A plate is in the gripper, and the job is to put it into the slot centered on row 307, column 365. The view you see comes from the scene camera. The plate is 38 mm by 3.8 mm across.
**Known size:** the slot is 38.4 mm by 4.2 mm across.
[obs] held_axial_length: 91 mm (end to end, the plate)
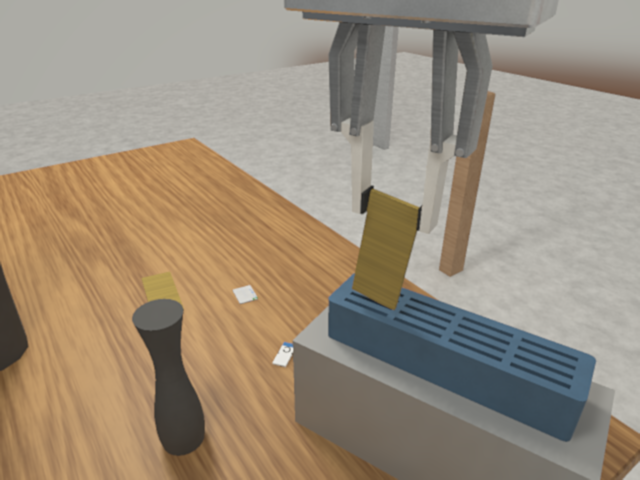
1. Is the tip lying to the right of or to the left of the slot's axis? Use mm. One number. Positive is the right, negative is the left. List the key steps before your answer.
Tip at (373, 298), slot at (365, 307)
Gap along the axis ≈ 10.4 mm
Pushed straight in, it lands at (372, 309)
Its miss has a component of 7.3 px to the right
Scale that way ≈ 1.26 px/mm
Offset = 7.3 / 1.26 = 5.8 mm
Answer: +5.8

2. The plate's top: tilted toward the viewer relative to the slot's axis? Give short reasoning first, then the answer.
If it were straight, the plate would be seen about 53° from end-on
It's seen about 49° from end-on
Its top leans 53 - 49 = 4° toward the viewer, so its tip points away from the viewer
Answer: yes

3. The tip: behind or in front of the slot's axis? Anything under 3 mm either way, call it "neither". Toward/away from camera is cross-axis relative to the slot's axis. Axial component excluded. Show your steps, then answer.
Tip at (373, 298), slot at (365, 307)
Gap along the axis ≈ 10.4 mm
Pushed straight in, it lands at (372, 309)
Its miss has a component of 1.4 px toward the viewer
Scale that way ≈ 0.78 px/mm
Offset = 1.4 / 0.78 = 1.8 mm
Answer: neither

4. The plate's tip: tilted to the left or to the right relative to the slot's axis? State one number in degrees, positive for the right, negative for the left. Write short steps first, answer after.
Tip at (373, 298)
50 mm back along its center line: (385, 247)
If it were straight, that would be at (377, 243)
The difference has a component of 8.0 px to the right
At about 1.39 px/mm, that's 8.0 / 1.39 = 5.8 mm
Its top leans asin(5.8 / 50) = 7° that way, so its tip points to the left
Answer: -7
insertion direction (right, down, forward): [0.00, 0.86, 0.50]
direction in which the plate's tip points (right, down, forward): [-0.11, 0.81, 0.58]
